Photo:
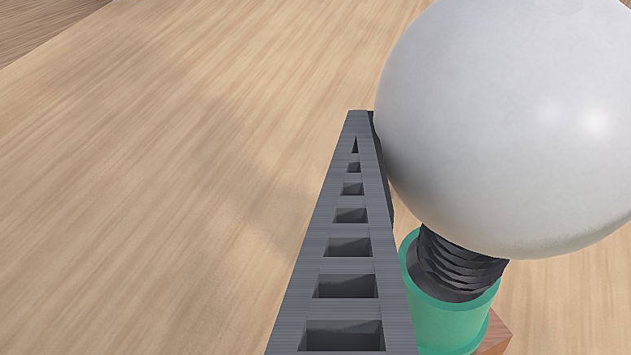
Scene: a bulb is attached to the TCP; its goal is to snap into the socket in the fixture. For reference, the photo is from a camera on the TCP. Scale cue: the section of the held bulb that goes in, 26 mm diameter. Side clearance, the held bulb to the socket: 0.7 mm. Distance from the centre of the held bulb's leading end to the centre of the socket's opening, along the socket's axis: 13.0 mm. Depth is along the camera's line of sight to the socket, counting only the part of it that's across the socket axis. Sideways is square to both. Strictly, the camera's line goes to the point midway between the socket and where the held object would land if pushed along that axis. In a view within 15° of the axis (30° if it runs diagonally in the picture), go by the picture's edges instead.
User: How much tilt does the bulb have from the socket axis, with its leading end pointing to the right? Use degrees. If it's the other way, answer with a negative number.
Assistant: -2
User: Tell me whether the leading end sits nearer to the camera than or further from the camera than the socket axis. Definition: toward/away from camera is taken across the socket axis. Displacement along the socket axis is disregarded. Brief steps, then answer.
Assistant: Leading end at (458, 255), socket at (448, 263)
Gap along the axis ≈ 13.0 mm
Pushed straight in, it lands at (451, 279)
Its miss has a component of 13.6 px nearer to the camera
Scale that way ≈ 2.65 px/mm
Offset = 13.6 / 2.65 = 5.1 mm
=> nearer
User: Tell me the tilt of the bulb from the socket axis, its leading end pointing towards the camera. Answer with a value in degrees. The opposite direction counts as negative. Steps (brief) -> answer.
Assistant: If it were straight, the bulb would be seen about 36° from end-on
It's seen about 31° from end-on
Its tail end leans 36 - 31 = 5° nearer to the camera, so its leading end points further from the camera
=> -5
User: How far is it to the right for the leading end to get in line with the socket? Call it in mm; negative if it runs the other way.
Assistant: -2.1
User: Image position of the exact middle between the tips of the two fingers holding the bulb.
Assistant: (494, 141)
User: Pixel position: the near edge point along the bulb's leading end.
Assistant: (448, 290)
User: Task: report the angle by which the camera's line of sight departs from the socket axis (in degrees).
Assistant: 35°
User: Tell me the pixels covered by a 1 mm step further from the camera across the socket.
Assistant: 2.6
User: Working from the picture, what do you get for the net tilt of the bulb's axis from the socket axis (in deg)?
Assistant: 5°
